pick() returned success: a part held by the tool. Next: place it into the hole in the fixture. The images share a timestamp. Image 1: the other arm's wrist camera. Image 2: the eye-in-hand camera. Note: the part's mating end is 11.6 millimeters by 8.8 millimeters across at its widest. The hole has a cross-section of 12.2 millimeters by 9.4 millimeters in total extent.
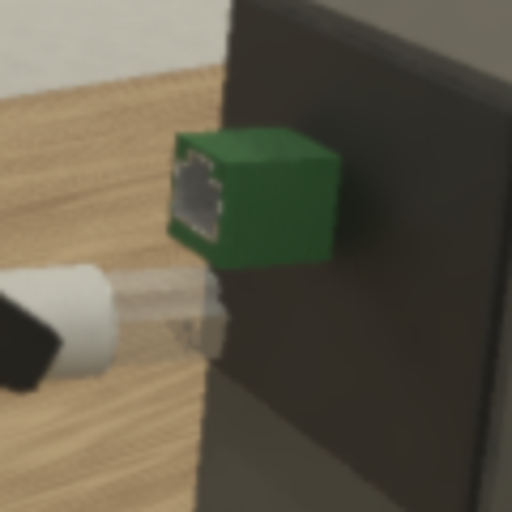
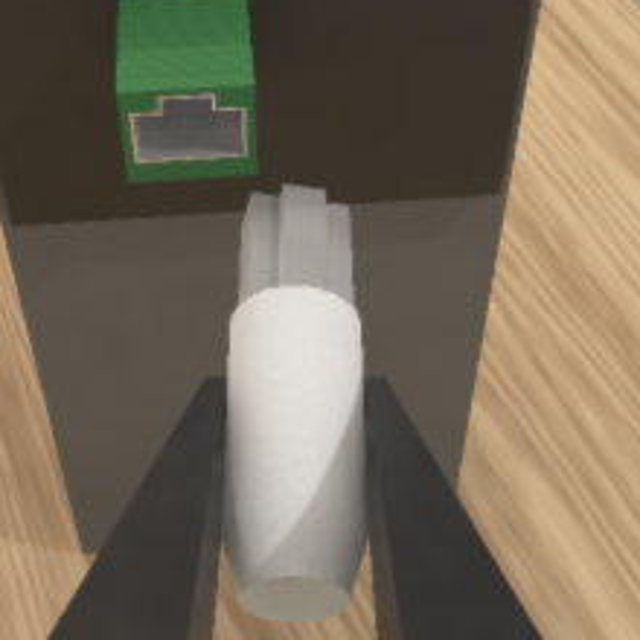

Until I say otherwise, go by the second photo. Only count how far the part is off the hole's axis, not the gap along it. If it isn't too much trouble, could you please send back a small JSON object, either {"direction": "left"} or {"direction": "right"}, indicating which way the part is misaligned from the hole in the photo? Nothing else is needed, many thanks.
{"direction": "right"}

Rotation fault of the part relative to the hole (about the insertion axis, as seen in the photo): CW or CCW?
CW

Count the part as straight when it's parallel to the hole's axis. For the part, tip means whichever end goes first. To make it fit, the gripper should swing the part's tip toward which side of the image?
Left

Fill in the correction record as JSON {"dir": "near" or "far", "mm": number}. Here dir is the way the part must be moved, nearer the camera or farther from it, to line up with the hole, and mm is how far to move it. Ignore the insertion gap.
{"dir": "near", "mm": 12}

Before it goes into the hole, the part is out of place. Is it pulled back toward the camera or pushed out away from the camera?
Pushed out
